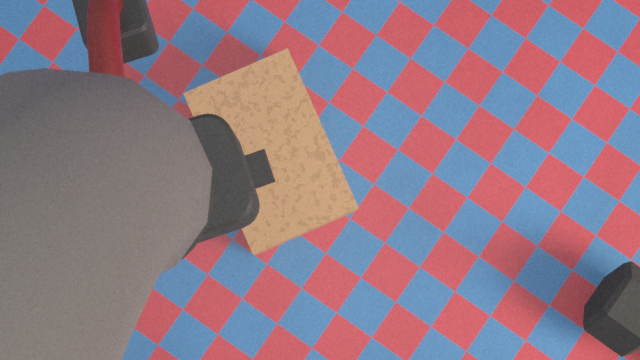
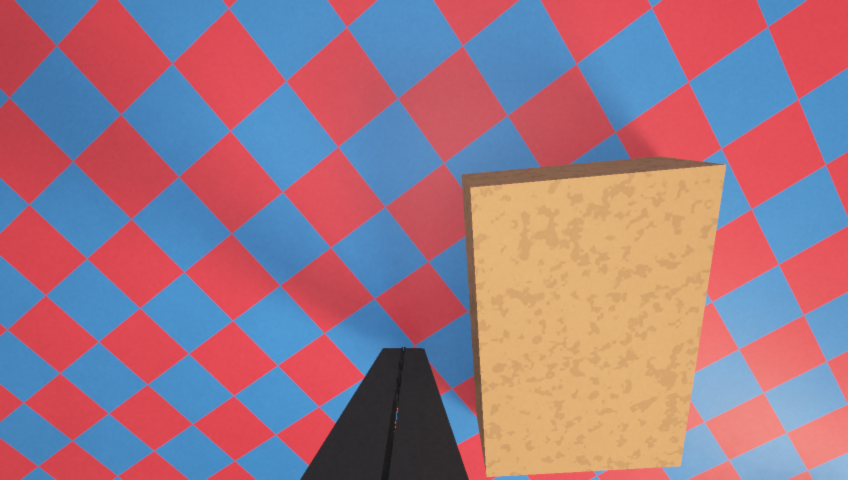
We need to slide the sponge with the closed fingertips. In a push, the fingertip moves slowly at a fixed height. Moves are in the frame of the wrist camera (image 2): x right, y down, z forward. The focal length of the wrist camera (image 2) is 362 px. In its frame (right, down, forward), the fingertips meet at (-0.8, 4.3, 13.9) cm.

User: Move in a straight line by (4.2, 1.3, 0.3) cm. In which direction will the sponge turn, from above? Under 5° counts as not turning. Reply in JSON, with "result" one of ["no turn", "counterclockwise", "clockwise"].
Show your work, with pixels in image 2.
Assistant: The push goes from (404, 352) to (512, 383).
In image 2, it goes mostly right.
The center of mass is at (571, 320). Projected to the push's height, it's at (561, 307).
The push's line passes below the center of mass.
Pushing right, below the center of mass, turns it counterclockwise.
Answer: {"result": "counterclockwise"}

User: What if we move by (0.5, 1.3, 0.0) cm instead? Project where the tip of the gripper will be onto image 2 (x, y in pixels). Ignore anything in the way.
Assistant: (416, 385)

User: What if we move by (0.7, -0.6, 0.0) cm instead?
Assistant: (421, 337)

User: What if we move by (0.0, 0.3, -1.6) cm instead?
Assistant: (401, 375)

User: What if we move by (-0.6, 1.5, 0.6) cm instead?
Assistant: (389, 387)

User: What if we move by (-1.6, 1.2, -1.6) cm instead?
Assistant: (353, 402)
